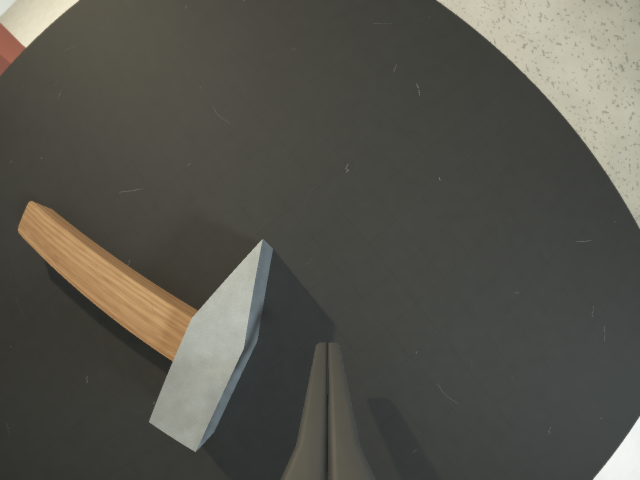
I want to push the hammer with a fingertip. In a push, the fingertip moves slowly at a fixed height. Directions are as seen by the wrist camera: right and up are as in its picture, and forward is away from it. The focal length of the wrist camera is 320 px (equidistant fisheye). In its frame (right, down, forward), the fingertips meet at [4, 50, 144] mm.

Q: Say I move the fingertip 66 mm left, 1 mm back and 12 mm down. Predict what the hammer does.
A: It slides along with almost no turn.

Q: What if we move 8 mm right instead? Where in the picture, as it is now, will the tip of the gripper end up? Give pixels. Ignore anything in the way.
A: [343, 346]
